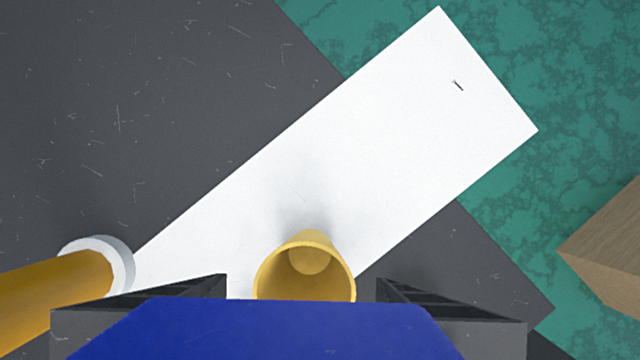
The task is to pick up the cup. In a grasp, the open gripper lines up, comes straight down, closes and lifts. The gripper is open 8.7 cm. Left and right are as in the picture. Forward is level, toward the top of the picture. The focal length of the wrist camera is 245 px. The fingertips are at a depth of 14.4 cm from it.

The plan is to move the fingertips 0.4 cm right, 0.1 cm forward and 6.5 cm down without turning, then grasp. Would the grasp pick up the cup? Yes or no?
No

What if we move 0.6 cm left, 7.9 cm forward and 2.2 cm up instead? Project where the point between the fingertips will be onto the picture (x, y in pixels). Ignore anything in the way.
(286, 148)

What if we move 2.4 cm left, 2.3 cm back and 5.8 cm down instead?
(278, 283)

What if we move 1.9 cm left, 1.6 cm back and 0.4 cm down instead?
(270, 309)

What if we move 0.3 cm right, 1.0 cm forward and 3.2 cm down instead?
(309, 252)
